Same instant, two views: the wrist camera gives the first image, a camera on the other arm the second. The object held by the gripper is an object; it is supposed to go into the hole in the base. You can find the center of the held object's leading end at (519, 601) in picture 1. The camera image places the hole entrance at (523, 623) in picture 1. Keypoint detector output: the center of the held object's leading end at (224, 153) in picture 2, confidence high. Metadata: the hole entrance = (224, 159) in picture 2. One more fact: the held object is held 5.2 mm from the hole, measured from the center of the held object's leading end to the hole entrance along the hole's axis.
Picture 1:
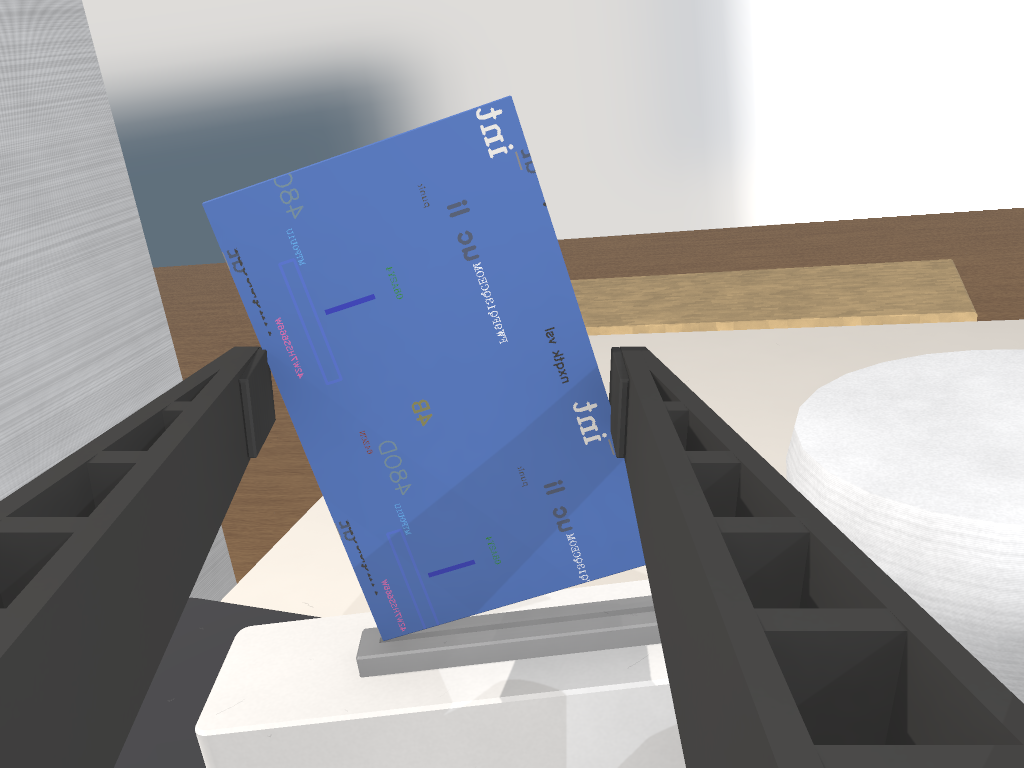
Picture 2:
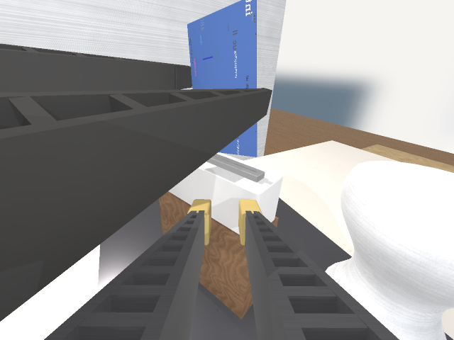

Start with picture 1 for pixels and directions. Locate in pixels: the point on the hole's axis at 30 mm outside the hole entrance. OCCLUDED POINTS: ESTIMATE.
(501, 480)
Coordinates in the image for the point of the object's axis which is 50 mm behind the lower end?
(428, 353)
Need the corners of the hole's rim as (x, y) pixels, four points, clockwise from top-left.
(383, 637), (665, 604), (666, 609), (382, 642)
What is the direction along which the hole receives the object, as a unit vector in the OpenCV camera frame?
[0.13, 0.93, 0.34]
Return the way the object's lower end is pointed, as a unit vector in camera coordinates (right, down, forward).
[0.32, 0.91, 0.26]
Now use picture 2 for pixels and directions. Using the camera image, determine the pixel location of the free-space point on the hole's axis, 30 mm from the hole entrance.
(226, 117)
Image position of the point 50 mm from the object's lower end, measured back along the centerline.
(220, 76)
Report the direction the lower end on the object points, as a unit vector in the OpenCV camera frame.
[0.04, 0.96, 0.28]
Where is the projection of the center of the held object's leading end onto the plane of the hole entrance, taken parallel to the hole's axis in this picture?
(223, 159)
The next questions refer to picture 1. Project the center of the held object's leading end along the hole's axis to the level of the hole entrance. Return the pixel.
(523, 624)
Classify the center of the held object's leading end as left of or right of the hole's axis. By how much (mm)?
0.0 mm
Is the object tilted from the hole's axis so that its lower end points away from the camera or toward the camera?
toward
